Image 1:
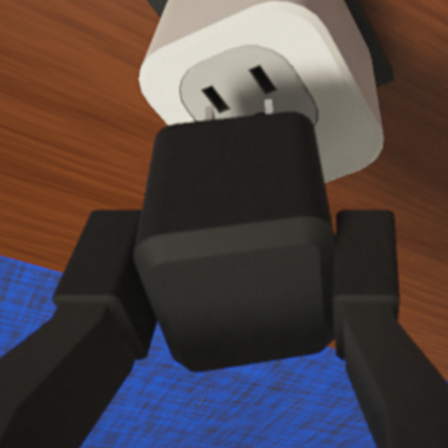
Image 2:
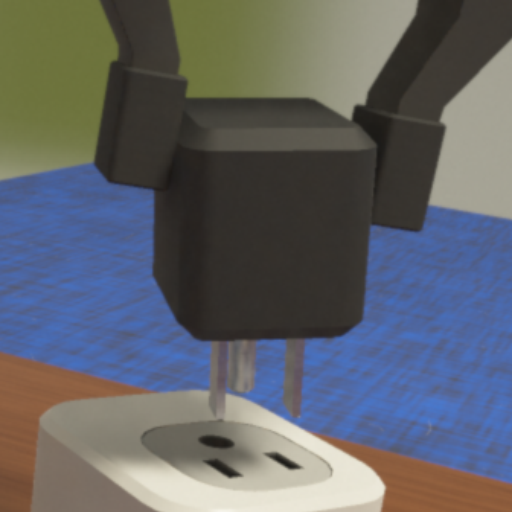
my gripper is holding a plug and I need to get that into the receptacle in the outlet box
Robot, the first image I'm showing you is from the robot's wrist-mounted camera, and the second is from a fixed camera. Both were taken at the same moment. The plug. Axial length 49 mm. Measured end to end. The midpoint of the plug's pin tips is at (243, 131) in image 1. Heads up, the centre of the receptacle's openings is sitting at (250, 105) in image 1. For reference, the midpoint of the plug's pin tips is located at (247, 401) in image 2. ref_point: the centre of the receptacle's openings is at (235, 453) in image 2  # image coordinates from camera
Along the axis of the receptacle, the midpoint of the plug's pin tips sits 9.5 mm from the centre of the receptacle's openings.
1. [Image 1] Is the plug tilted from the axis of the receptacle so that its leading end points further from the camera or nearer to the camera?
further
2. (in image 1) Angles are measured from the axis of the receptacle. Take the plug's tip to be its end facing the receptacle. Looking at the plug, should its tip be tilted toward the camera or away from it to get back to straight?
toward
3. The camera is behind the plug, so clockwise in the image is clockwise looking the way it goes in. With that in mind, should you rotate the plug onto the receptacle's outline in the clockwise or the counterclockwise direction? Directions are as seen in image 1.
Rotate it in the counterclockwise direction.
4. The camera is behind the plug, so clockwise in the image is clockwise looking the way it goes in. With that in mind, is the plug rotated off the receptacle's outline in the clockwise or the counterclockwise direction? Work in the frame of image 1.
It's rotated off in the clockwise direction.
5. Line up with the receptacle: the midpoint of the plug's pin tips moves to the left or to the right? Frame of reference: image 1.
right
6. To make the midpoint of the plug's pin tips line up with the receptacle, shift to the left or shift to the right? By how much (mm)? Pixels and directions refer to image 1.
1 mm right
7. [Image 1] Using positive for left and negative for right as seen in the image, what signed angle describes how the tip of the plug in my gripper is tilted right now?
5°
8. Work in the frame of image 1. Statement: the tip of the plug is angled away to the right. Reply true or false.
false
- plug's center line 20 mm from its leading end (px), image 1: (245, 191)
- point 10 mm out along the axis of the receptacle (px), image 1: (247, 131)
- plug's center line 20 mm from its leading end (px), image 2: (252, 288)
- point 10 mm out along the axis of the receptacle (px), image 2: (243, 398)
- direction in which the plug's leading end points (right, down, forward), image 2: [-0.02, 0.94, 0.34]
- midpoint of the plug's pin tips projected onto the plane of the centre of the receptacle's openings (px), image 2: (240, 453)
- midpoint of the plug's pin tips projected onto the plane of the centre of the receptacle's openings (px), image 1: (247, 106)
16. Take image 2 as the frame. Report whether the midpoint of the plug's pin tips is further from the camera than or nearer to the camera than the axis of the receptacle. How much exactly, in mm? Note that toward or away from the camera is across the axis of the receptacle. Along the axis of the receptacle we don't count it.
0 mm
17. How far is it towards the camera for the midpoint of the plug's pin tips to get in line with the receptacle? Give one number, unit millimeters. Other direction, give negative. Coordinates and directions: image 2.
0
